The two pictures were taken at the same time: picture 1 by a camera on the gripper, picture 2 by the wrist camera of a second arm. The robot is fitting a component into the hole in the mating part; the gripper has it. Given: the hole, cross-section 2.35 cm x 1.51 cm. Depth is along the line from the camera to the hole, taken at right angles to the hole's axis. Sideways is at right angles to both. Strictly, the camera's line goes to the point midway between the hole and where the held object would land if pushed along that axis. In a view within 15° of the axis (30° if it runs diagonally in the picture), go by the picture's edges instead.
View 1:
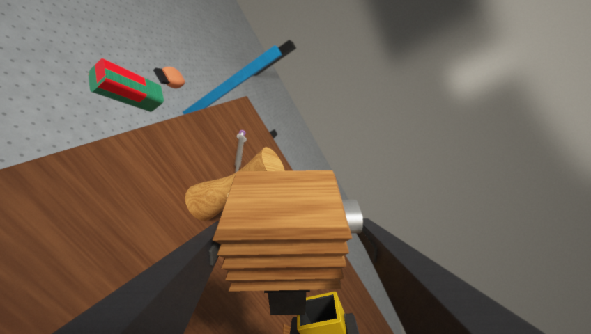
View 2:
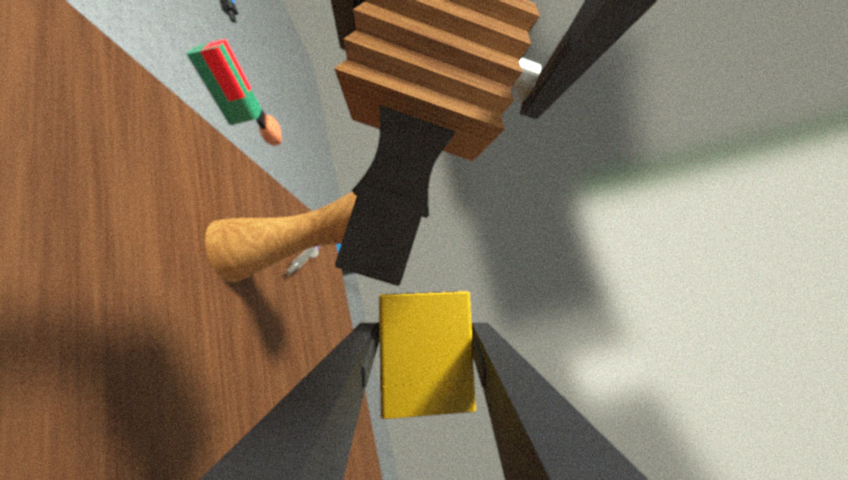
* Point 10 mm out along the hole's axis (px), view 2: (421, 264)
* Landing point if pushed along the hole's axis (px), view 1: (291, 310)
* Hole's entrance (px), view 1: (317, 309)
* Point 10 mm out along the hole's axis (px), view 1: (312, 300)
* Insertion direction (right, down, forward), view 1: [0.32, 0.85, 0.41]

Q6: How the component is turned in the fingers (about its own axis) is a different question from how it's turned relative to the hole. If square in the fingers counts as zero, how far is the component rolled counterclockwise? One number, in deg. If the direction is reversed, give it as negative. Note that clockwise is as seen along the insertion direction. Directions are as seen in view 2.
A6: 0
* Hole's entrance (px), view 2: (422, 293)
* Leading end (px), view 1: (288, 304)
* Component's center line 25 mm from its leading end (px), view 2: (390, 207)
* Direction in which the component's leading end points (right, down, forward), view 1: [0.00, 0.83, 0.56]

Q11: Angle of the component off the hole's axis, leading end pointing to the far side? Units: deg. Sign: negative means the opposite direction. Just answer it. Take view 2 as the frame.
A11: +8

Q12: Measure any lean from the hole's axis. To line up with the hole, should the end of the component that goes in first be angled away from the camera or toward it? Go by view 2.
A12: toward

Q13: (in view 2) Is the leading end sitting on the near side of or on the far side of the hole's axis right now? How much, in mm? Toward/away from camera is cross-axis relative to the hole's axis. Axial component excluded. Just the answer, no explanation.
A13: 3 mm to the far side

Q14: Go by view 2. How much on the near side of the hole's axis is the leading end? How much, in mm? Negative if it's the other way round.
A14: -3
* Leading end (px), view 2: (368, 274)
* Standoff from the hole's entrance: 7 mm

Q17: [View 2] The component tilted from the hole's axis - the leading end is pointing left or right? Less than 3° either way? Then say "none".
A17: Left
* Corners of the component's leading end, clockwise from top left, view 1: (272, 294), (303, 293), (304, 314), (271, 315)
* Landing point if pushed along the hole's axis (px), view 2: (368, 294)
